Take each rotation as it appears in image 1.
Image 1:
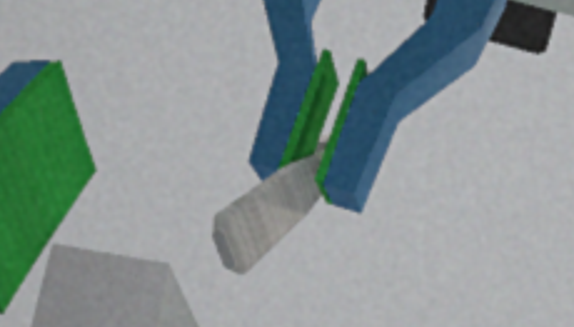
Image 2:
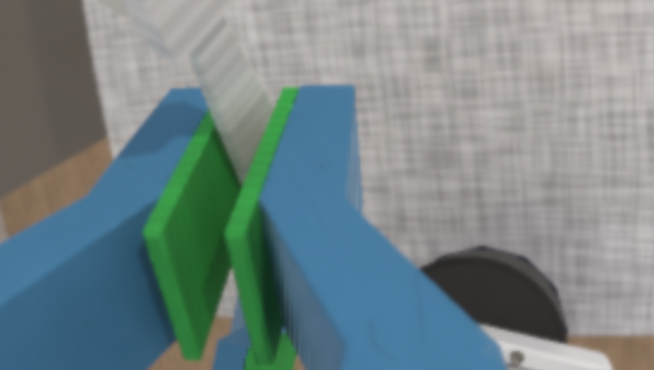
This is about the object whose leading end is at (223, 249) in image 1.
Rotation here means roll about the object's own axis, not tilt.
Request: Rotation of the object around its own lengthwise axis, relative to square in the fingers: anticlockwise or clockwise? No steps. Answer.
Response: anticlockwise
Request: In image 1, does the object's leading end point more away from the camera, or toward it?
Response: toward
